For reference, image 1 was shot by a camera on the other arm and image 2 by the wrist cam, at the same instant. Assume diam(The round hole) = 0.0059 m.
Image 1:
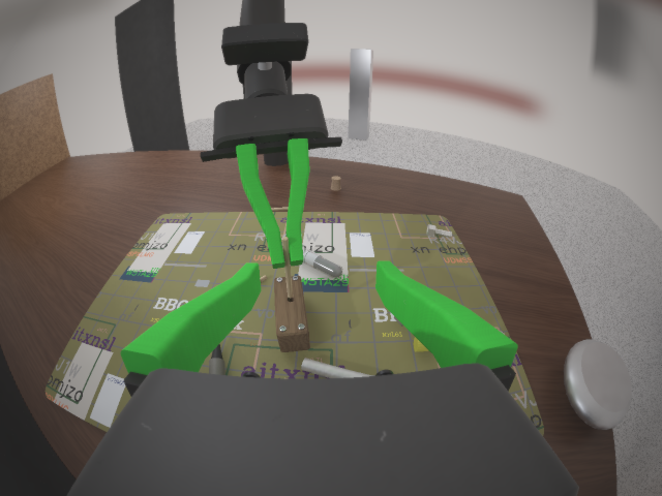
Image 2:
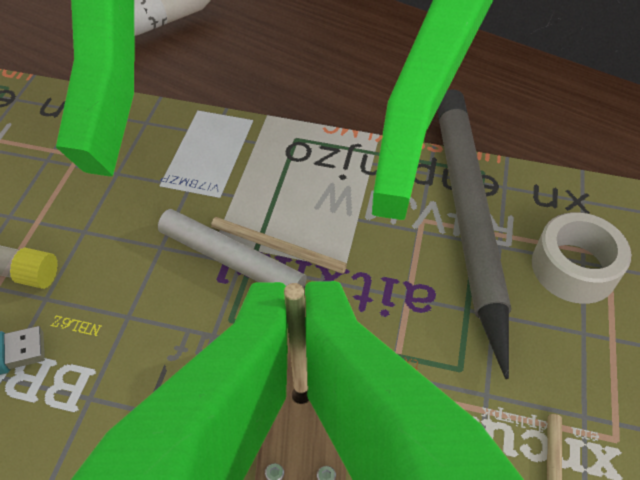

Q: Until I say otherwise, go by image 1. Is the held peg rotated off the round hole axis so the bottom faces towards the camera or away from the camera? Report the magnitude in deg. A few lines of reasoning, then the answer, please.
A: If it were straight, the held peg would be seen about 42° from end-on
It's seen about 46° from end-on
Its back end leans 46 - 42 = 4° away from the camera, so its bottom points towards the camera
Answer: 4° towards
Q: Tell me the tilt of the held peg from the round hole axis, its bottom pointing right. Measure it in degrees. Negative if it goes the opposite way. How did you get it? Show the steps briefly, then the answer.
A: Bottom at (290,296)
50 mm back along its center line: (285,246)
If it were straight, that would be at (284,249)
The difference has a component of 1.5 px right
At about 1.38 px/mm, that's 1.5 / 1.38 = 1.1 mm
Its back end leans asin(1.1 / 50) = 1° that way, so its bottom points left
Answer: -1
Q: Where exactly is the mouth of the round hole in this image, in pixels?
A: (290,299)
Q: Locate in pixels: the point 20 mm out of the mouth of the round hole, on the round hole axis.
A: (288,282)
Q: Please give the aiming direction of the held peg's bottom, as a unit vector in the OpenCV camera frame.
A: [-0.01, 0.84, 0.55]
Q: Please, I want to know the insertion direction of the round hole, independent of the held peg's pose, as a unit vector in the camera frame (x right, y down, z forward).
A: [-0.01, 0.80, 0.60]
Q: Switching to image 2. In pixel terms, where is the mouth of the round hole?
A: (301,394)
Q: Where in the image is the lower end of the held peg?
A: (301,385)
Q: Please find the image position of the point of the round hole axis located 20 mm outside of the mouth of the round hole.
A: (300,363)
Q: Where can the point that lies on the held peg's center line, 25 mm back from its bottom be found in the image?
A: (298,350)
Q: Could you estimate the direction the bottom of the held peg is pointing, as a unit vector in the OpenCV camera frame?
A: [0.01, 0.55, 0.83]
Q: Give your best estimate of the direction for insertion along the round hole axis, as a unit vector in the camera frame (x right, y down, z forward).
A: [-0.02, 0.61, 0.80]
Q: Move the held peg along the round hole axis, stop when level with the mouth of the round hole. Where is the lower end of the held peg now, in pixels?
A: (301,391)
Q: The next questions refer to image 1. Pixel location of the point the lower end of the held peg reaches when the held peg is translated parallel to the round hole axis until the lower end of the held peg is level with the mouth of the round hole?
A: (290,299)
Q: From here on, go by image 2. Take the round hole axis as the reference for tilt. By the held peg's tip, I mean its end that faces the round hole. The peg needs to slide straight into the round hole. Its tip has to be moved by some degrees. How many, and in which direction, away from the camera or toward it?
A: 4 degrees, toward the camera.
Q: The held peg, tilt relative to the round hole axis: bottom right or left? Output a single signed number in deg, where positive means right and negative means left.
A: 1
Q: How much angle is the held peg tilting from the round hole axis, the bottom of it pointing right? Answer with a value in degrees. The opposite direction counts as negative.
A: 1
